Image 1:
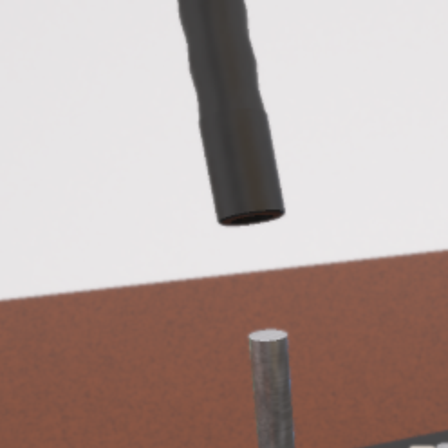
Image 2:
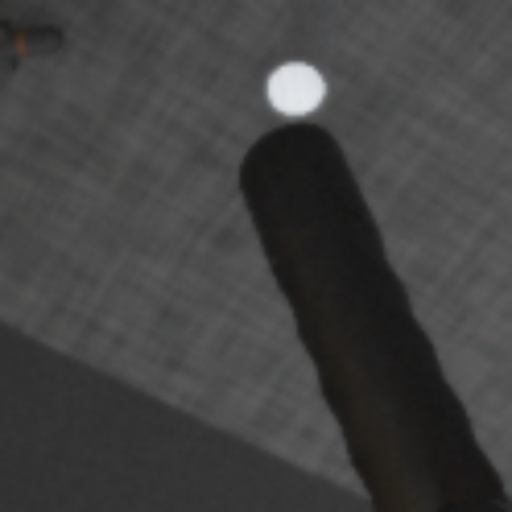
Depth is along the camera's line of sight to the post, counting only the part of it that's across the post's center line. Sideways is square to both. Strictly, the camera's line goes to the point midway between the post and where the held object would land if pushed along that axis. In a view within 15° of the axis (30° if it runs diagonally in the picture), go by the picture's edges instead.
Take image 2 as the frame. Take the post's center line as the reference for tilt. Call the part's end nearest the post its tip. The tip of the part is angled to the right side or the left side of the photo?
It is angled to the left side.

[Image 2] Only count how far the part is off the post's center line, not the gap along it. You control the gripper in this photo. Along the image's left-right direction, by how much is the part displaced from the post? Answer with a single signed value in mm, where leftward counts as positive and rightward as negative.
-1 mm

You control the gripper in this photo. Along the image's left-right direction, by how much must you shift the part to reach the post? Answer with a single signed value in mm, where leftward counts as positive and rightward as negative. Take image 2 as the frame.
+1 mm

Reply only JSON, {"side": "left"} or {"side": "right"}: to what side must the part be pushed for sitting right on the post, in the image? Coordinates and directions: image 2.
{"side": "left"}

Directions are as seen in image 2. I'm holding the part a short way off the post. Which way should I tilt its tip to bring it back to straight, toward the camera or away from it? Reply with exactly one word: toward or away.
away

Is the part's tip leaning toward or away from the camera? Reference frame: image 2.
It's leaning toward the camera.
